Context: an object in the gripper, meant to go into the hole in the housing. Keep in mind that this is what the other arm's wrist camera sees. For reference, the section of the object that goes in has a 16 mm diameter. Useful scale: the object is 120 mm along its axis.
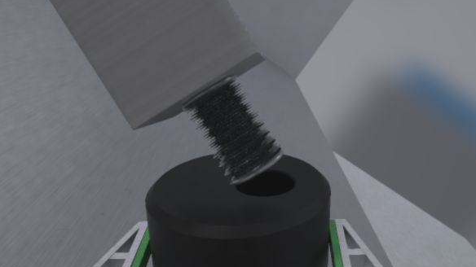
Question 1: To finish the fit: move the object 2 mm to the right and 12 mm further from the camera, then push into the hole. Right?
Not yet. Swing the object's back end 31° to the right and 13° nearer to the camera, pivoting on its tip. Then make that move, and slide it straight in.
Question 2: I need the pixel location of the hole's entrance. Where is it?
(265, 182)
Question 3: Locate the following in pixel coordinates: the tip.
(258, 168)
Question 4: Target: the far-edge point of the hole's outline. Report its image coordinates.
(264, 170)
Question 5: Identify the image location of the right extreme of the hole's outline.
(294, 181)
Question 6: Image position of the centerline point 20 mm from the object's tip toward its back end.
(214, 100)
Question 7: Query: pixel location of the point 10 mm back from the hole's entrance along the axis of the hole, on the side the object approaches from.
(264, 149)
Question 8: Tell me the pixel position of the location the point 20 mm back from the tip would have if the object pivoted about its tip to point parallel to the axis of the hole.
(256, 89)
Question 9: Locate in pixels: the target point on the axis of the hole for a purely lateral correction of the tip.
(264, 150)
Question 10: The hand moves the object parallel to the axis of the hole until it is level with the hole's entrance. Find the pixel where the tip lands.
(259, 202)
